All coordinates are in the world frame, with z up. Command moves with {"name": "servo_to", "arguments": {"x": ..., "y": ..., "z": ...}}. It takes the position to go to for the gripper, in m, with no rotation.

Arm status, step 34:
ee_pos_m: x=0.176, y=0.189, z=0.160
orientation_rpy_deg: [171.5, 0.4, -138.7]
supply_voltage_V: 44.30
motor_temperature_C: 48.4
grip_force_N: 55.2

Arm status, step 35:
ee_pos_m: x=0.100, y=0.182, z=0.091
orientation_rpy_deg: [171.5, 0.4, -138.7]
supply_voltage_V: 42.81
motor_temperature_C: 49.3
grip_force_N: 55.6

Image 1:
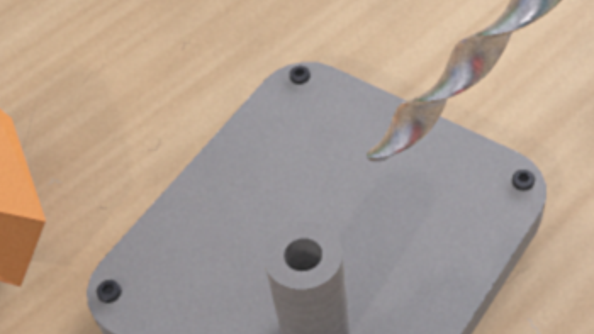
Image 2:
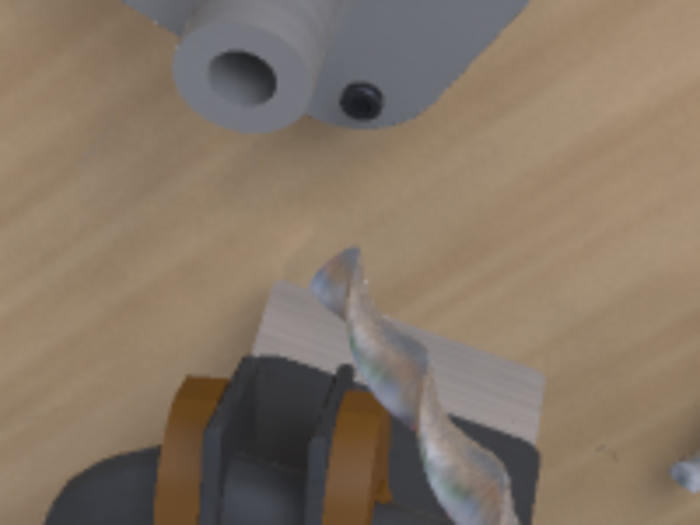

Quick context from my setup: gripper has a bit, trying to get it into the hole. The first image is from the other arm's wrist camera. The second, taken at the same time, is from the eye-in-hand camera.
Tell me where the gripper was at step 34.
x=0.176, y=0.189, z=0.160
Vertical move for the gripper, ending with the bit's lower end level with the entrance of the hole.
{"name": "servo_to", "arguments": {"x": 0.100, "y": 0.182, "z": 0.069}}
